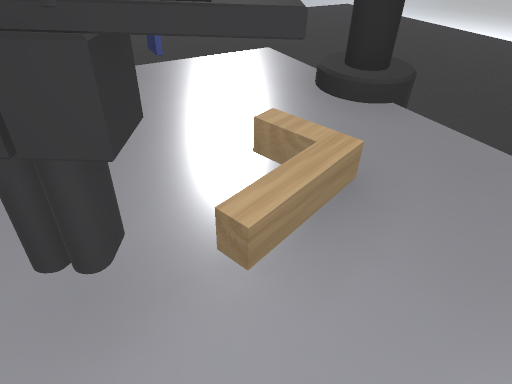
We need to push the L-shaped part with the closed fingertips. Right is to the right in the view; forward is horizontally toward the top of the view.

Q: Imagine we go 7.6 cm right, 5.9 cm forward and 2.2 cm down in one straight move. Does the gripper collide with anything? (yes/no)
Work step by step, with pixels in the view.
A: Path of the gripper's tip: (82, 251) to (289, 200)
Height above the table: 2.9 cm to 0.7 cm
After 3.9 cm, a finger hits the L-shaped part at (215, 207).
Answer: yes
